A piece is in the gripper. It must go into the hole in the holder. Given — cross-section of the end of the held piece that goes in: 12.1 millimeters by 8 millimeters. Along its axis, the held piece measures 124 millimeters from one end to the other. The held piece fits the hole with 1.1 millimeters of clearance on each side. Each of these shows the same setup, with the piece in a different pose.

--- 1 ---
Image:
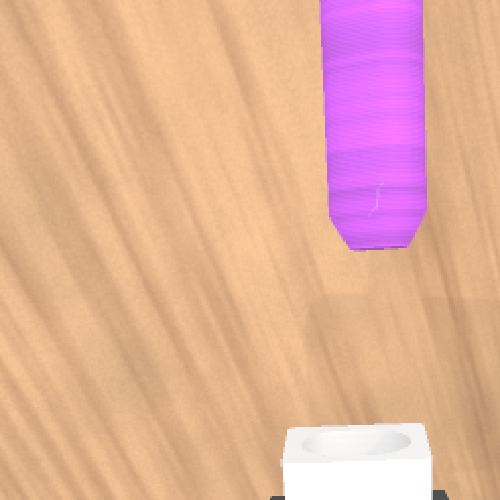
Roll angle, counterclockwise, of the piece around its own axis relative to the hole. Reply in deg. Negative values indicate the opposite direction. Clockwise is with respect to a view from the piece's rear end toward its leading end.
-27
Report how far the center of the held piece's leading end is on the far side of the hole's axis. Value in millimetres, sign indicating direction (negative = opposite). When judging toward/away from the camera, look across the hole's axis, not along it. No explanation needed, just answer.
+0.2
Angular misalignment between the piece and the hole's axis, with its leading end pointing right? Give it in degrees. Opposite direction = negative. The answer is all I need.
0
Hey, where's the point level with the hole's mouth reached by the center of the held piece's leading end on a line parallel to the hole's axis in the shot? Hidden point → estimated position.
(383, 441)

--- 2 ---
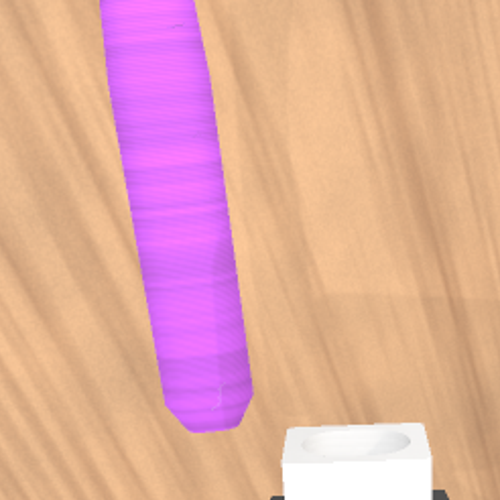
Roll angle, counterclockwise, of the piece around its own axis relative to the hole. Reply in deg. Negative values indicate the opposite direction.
+2
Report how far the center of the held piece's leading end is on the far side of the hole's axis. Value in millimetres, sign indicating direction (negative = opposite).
+9.1
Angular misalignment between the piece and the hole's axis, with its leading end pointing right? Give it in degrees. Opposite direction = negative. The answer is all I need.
+3
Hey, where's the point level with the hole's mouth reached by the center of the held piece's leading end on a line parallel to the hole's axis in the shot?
(214, 429)
